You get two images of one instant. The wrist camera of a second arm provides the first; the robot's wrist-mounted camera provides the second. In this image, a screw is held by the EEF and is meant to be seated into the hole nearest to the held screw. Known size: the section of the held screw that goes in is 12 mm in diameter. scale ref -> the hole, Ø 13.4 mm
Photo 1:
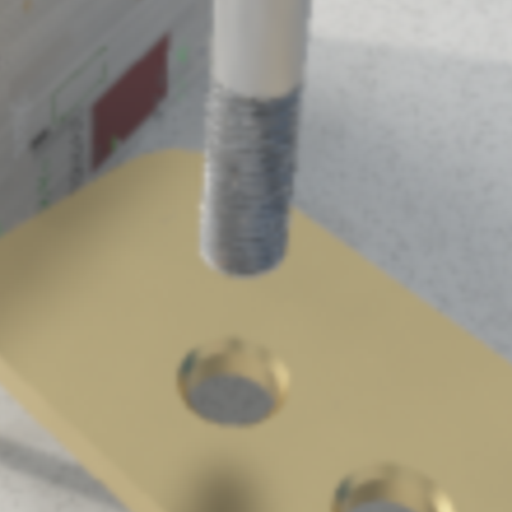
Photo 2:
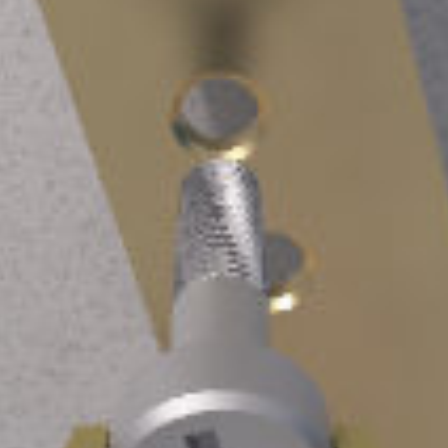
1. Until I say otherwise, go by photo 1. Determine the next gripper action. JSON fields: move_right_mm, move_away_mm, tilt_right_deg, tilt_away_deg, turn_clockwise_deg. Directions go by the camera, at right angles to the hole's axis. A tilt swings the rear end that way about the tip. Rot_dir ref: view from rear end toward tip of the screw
{"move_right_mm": 0.1, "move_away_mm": -0.1, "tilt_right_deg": 0, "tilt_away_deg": 0, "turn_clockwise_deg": 0}
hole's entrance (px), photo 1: (233, 381)
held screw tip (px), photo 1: (243, 249)
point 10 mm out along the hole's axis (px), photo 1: (236, 333)
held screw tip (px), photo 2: (220, 193)
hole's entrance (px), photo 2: (220, 118)
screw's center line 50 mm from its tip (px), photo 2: (221, 415)
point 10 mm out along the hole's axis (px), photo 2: (220, 144)
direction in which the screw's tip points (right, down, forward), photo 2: [0.00, -0.32, 0.95]
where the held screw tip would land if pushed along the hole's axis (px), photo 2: (220, 117)
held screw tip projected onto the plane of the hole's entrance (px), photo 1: (232, 380)
